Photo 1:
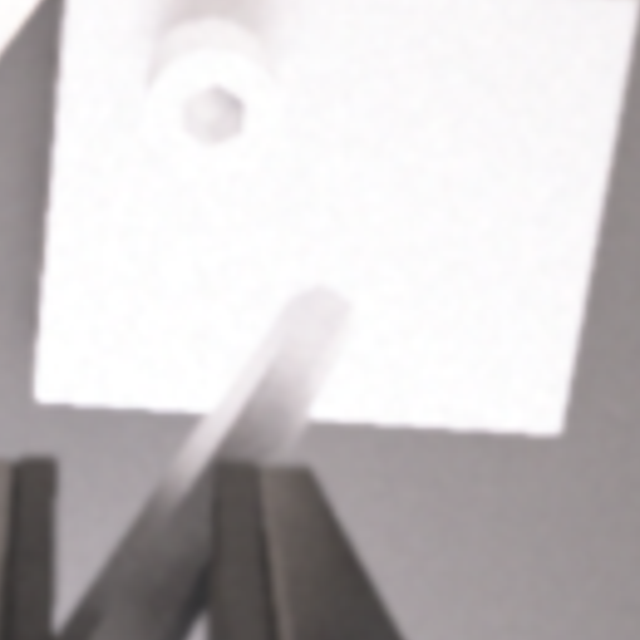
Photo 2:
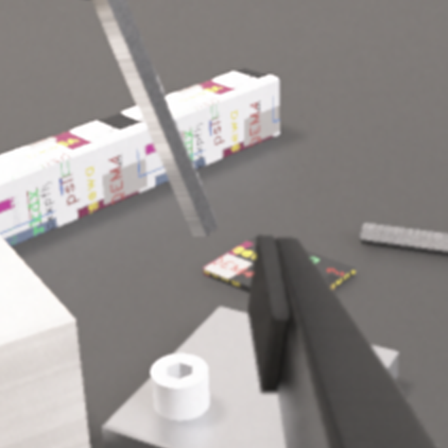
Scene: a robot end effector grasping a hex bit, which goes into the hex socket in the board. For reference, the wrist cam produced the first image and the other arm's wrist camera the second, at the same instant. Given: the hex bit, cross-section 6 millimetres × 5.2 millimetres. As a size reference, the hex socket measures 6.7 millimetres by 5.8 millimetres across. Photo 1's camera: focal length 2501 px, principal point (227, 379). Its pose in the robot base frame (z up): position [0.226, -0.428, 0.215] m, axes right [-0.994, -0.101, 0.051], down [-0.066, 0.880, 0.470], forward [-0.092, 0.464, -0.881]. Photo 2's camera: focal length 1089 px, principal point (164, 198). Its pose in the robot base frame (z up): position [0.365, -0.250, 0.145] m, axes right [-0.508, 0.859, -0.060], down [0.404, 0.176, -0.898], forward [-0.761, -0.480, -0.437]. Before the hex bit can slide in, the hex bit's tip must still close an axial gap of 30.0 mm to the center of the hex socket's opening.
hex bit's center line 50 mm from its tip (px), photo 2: (111, 6)
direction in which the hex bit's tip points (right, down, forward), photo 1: [0.19, -0.27, 0.94]
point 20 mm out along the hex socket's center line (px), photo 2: (173, 286)
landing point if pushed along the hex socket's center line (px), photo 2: (211, 356)
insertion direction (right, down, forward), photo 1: [-0.05, -0.47, 0.88]

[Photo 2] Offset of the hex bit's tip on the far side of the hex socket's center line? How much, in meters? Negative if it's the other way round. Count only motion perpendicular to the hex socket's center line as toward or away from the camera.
0.004

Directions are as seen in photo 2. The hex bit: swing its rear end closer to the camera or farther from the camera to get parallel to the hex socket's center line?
farther

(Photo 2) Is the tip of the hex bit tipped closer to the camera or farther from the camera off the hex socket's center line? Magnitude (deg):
farther, 8°
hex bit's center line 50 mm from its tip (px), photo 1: (188, 532)
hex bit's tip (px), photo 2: (205, 229)
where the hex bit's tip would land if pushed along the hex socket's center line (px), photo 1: (291, 161)

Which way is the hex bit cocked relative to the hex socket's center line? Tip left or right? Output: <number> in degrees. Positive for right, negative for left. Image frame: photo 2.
17

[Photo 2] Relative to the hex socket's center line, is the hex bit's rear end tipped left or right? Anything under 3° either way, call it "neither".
left
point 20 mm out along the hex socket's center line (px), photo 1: (225, 212)
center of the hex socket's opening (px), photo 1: (213, 116)
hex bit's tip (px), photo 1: (320, 316)
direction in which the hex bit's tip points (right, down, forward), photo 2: [0.34, 0.78, 0.52]
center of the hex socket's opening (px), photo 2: (179, 370)

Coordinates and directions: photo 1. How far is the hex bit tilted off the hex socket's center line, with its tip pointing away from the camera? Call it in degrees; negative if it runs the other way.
14

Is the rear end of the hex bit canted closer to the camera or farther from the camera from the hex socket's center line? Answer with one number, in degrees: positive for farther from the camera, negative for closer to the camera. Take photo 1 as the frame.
-14
